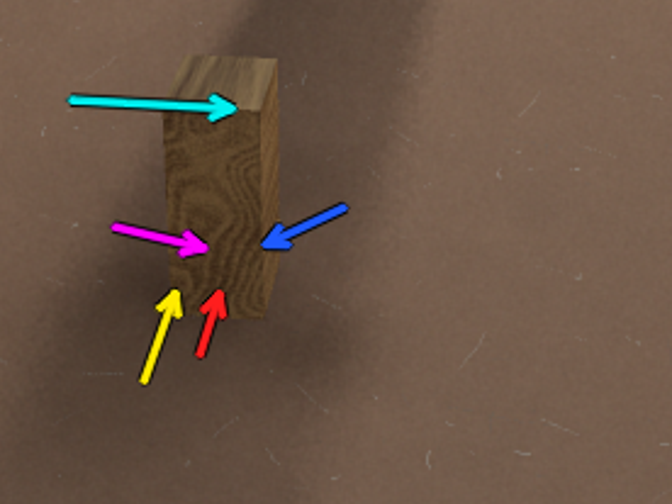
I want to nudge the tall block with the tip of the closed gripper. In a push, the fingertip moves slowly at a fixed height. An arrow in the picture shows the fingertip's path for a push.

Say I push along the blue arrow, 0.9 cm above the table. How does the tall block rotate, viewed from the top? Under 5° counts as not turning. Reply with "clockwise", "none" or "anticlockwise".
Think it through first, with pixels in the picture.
The push goes from (343, 207) to (266, 244).
In the picture, it goes mostly left.
The center of mass is at (224, 187). Projected to the push's height, it's at (226, 263).
The push's line passes through the center of mass.
Pushing left, through the center of mass, slides it with almost no turn.
Answer: none
